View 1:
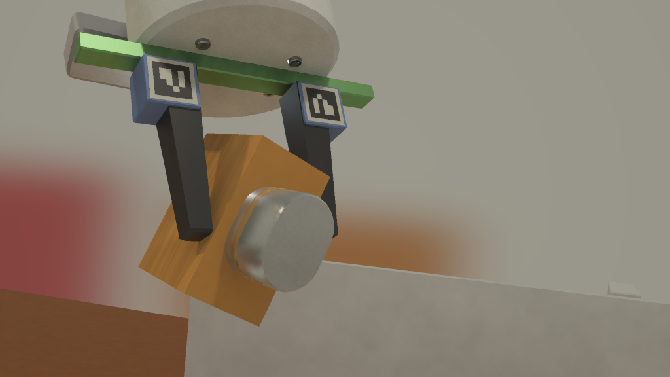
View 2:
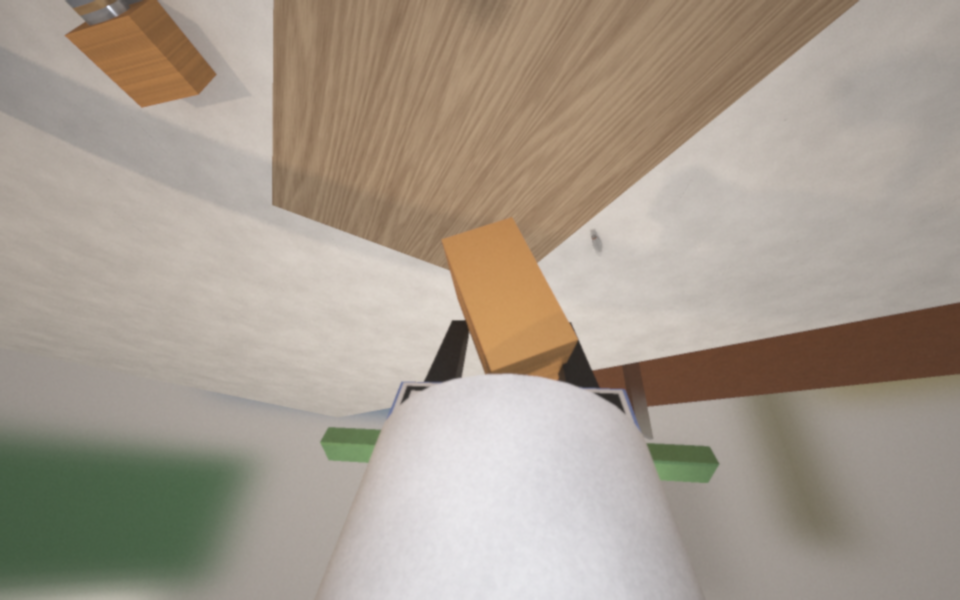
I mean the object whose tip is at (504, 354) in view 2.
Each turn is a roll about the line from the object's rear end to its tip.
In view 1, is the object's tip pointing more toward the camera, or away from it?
toward
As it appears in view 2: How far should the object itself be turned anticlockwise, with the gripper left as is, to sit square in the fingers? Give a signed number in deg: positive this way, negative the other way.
-23
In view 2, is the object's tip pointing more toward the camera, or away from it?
away
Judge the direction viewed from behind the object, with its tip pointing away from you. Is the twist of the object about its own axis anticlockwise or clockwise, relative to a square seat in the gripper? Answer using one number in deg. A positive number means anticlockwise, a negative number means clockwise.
23
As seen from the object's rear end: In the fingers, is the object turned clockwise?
no
